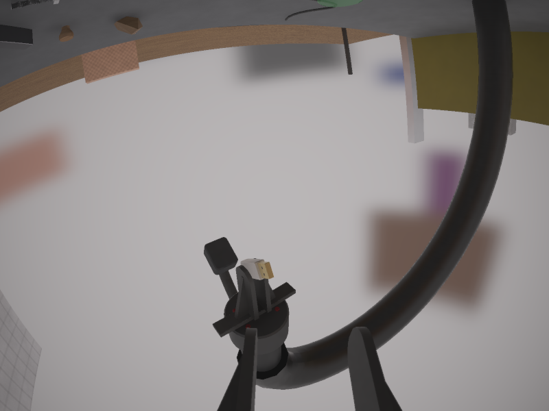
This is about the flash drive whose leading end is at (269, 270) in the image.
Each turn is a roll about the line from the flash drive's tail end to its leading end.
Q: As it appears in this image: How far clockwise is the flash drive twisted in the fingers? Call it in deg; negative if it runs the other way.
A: +6
